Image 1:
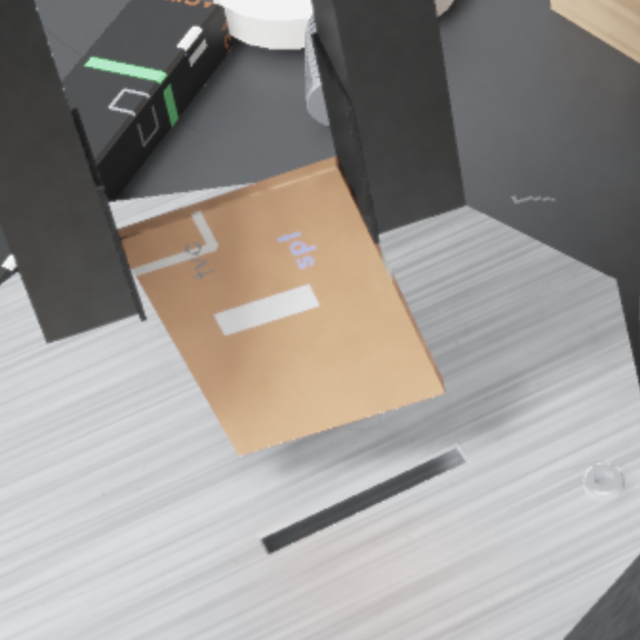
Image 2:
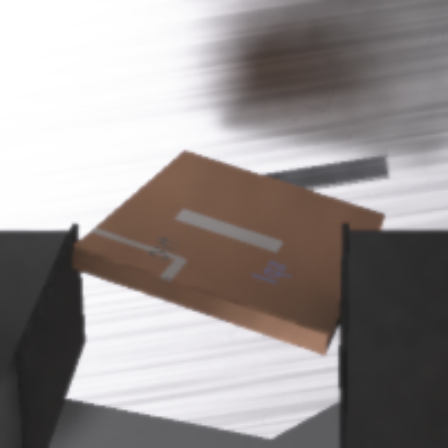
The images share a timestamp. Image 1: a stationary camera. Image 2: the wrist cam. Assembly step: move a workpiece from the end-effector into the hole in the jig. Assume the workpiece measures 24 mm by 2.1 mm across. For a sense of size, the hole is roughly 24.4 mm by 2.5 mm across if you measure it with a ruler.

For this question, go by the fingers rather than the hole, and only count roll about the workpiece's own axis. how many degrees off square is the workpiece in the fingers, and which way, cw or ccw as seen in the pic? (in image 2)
14.8° cw
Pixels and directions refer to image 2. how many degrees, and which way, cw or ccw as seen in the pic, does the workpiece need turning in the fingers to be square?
14.8° ccw
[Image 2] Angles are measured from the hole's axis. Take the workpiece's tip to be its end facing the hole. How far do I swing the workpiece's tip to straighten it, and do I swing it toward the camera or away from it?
9.2°, toward the camera
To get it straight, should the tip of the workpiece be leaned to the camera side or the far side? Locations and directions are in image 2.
Lean it 9.2° to the camera side.
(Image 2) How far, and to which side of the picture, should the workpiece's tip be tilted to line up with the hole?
12.0° to the left
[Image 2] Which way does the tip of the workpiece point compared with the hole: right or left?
Right
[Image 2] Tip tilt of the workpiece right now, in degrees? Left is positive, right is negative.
-12.0°
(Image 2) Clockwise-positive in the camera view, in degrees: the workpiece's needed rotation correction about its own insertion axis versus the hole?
-22.7°
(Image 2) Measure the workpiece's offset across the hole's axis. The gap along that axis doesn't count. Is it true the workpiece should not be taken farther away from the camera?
No
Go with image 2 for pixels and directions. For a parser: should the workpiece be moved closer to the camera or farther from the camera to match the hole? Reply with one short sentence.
It should be moved farther from the camera.
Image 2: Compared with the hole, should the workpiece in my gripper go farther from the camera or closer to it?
It should go farther from the camera.
